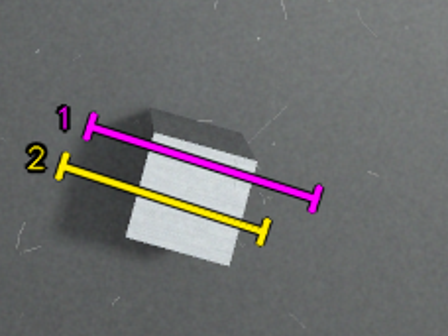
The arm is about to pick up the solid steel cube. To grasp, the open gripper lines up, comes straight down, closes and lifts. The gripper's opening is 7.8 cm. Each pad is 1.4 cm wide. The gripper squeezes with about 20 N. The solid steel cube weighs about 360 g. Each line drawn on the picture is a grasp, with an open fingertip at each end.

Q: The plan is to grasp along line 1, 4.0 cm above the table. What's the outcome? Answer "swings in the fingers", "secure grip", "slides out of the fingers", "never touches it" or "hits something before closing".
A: never touches it
